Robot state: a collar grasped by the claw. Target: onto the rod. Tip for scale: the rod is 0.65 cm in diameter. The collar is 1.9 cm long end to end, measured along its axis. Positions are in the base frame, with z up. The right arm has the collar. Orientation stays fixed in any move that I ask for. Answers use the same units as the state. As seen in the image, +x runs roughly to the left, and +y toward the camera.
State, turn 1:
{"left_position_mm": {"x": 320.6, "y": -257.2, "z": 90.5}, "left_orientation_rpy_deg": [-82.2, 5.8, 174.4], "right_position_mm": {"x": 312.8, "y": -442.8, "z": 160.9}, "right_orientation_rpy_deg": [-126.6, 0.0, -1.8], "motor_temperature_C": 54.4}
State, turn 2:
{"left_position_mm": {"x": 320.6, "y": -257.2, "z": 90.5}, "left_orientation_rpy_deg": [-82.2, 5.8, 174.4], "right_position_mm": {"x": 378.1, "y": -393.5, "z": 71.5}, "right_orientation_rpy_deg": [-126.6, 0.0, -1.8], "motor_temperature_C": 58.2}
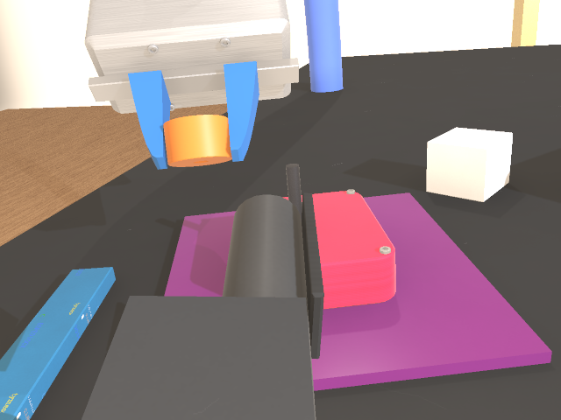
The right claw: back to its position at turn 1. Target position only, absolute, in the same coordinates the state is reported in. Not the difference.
{"x": 312.8, "y": -442.8, "z": 160.9}
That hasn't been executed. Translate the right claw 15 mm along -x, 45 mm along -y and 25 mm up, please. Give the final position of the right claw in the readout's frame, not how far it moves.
{"x": 363.1, "y": -438.5, "z": 96.5}
